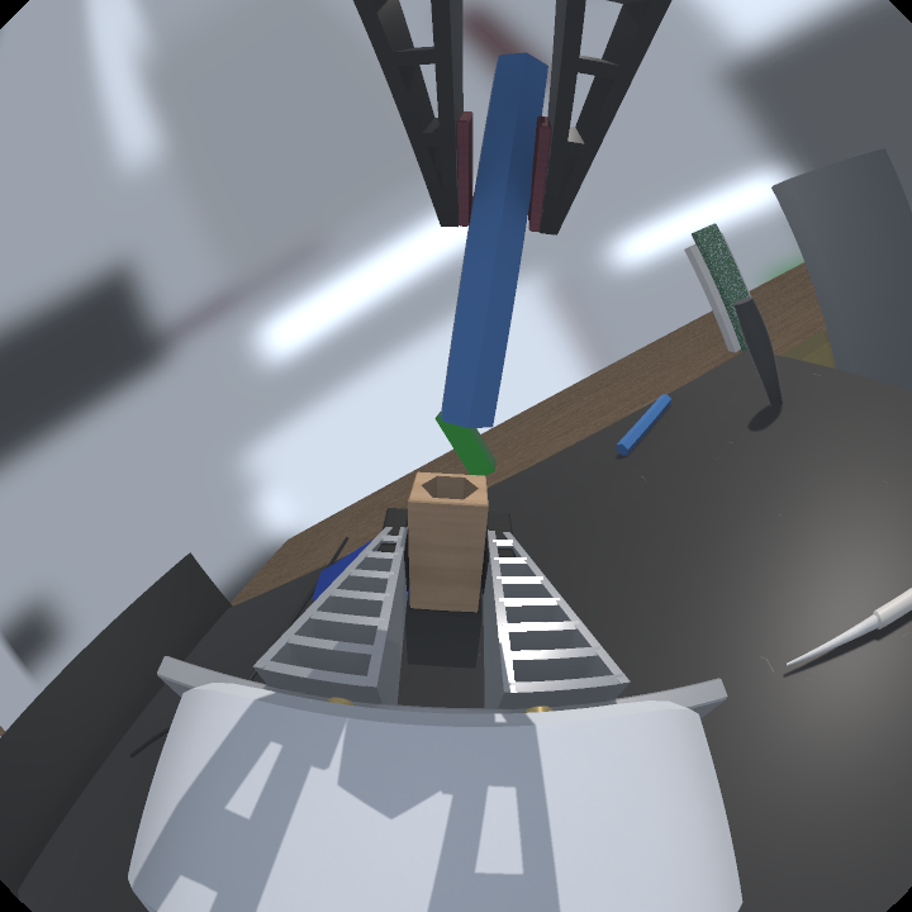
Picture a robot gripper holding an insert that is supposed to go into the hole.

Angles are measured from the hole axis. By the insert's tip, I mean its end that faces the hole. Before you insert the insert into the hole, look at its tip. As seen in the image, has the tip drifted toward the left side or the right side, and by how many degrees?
The left side, 5 degrees
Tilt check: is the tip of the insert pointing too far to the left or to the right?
left
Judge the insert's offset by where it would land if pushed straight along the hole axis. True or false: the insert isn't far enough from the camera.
True
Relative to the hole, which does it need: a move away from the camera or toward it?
away
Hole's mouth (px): (449, 487)
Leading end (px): (466, 419)
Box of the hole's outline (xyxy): [422, 476, 477, 499]
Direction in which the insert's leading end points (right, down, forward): [-0.14, 0.93, 0.34]
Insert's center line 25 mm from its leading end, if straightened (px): (471, 316)
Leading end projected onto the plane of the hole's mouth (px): (461, 501)
